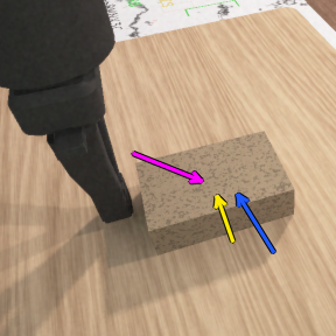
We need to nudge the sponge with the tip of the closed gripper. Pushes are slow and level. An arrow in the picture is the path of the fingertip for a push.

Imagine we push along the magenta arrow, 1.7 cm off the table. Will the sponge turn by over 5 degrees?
Yes.
